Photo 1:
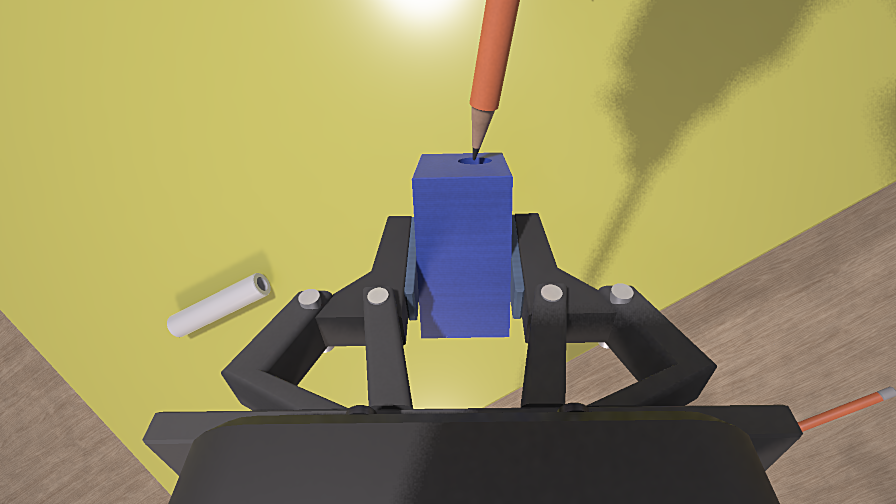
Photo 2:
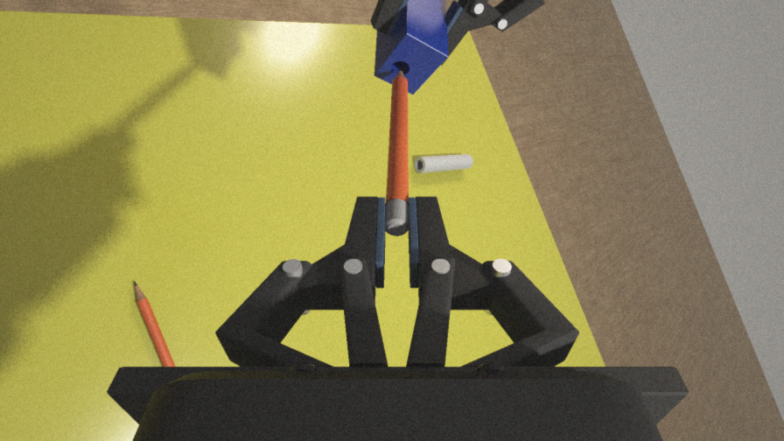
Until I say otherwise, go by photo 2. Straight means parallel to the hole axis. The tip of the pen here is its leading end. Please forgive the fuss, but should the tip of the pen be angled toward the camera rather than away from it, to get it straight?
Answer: Yes
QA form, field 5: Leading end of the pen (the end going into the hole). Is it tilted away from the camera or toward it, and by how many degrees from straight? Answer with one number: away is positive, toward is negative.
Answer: 18°
